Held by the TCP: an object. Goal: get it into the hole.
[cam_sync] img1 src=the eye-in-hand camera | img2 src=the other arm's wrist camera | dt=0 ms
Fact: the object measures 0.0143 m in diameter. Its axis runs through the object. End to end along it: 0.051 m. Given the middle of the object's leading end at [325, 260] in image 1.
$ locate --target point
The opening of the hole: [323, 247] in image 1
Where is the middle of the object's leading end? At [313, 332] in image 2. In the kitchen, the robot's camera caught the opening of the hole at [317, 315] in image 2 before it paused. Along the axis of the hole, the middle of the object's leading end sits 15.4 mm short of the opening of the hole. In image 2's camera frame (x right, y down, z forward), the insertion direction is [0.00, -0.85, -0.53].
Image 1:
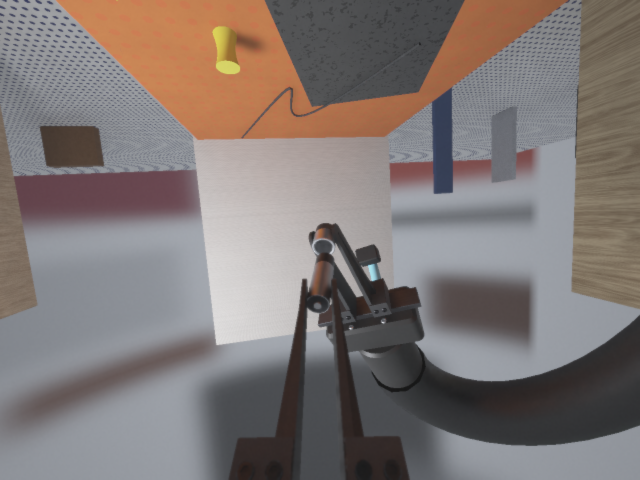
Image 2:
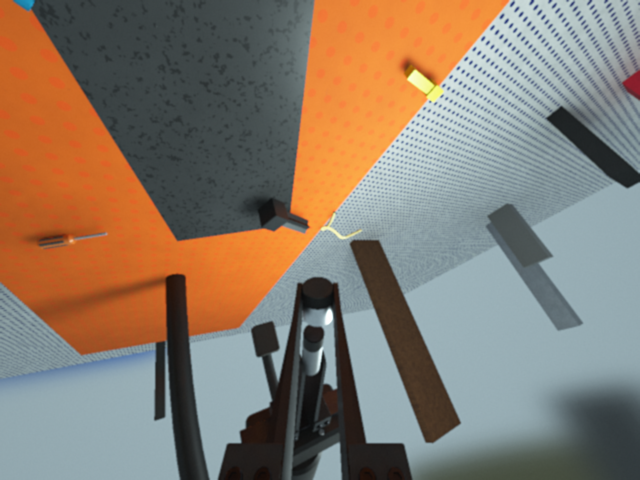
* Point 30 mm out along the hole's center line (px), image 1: [319, 273]
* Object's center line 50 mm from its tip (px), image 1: [317, 304]
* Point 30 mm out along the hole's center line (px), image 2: [318, 344]
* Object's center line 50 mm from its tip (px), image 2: [310, 366]
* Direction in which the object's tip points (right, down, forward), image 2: [0.07, -0.77, -0.64]
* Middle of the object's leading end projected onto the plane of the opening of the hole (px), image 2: [313, 316]
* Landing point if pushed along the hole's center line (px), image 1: [327, 248]
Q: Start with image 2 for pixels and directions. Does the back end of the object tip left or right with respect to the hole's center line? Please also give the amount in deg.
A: Left, 3.9°
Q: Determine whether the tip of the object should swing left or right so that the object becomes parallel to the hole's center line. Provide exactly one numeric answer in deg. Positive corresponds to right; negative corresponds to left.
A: -3.9
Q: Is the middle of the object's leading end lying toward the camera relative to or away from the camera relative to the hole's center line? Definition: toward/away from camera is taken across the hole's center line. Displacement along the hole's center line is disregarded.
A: Toward
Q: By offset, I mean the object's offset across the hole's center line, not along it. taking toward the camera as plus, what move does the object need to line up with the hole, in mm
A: -1.3 mm
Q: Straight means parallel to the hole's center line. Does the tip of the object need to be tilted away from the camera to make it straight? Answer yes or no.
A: yes
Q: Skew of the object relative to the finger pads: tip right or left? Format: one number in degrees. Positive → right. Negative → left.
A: -6.3
